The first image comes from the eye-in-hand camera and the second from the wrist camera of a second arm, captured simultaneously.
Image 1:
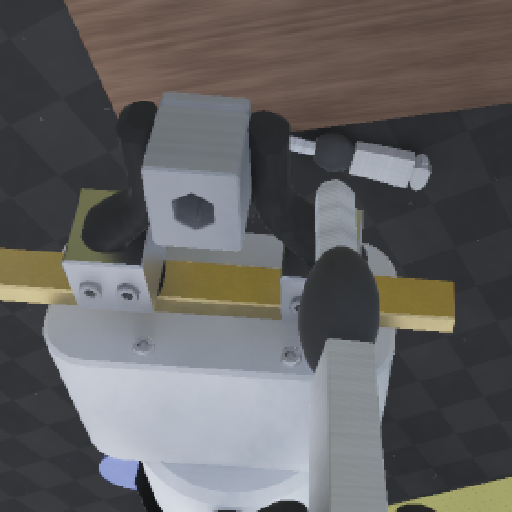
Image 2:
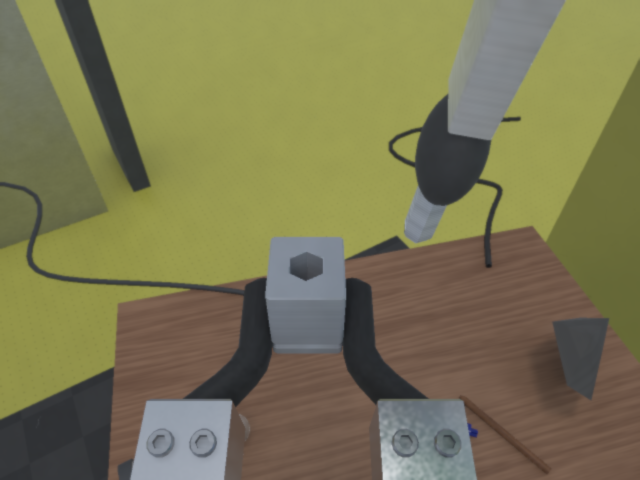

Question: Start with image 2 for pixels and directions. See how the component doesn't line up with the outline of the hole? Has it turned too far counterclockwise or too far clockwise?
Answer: clockwise
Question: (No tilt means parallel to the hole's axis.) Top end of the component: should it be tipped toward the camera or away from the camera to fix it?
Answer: away
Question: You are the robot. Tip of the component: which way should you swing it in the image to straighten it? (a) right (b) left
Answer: a
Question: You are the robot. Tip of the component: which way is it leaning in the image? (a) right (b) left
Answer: b
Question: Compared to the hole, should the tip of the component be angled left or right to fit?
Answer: Right.
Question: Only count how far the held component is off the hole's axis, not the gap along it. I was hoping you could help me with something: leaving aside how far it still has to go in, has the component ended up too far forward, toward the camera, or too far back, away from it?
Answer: back
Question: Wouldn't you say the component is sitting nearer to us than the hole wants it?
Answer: No
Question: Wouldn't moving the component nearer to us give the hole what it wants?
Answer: Yes
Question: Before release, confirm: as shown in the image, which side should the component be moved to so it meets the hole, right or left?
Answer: Left
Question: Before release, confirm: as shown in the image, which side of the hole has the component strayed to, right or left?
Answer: Right
